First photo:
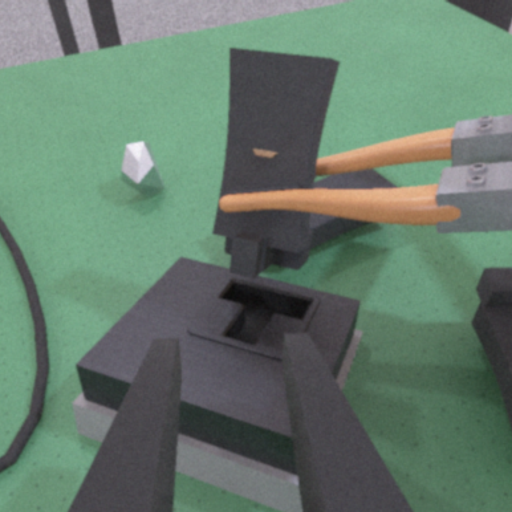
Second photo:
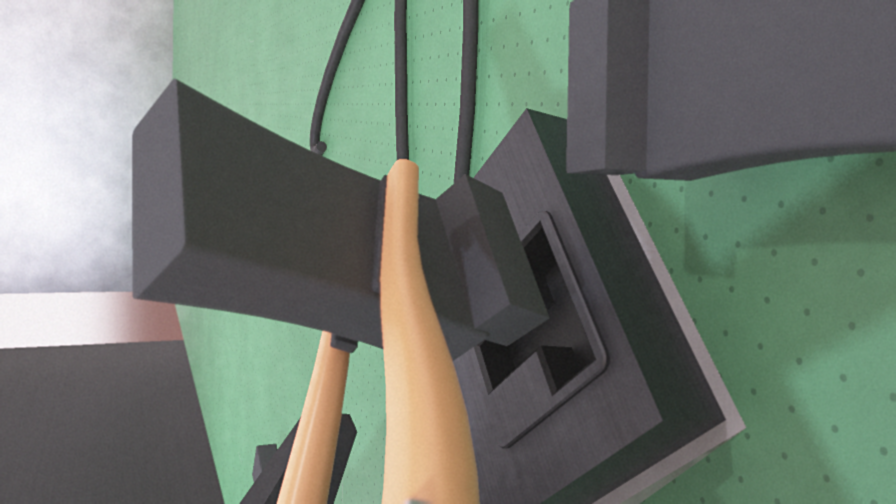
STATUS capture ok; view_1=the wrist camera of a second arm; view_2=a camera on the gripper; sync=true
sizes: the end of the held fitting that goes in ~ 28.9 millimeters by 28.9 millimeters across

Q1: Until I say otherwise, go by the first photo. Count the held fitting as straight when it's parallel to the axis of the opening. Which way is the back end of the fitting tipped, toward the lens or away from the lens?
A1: Away from the lens

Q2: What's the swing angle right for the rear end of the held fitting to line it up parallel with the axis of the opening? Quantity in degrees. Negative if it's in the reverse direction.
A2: -5

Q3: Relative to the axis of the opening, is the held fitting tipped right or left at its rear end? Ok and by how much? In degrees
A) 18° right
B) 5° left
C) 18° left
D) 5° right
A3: D

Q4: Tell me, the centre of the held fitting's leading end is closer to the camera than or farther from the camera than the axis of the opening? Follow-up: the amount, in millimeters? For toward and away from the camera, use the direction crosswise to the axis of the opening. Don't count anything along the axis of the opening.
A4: 7.5 mm farther
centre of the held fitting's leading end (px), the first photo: (256, 264)
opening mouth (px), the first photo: (256, 312)
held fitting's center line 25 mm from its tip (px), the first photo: (266, 192)
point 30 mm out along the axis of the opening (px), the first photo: (259, 237)
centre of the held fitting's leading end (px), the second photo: (474, 293)
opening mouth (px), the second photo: (520, 330)
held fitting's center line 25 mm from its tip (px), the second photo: (378, 260)
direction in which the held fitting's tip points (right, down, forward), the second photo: [0.68, 0.27, 0.68]
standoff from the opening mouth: 15.0 mm
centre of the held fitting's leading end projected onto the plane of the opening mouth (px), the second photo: (534, 299)
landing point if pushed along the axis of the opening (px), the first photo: (255, 299)

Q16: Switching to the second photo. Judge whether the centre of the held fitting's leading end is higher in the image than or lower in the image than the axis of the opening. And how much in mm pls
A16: 6.5 mm higher

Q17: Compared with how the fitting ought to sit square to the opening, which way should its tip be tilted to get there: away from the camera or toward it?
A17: Toward it
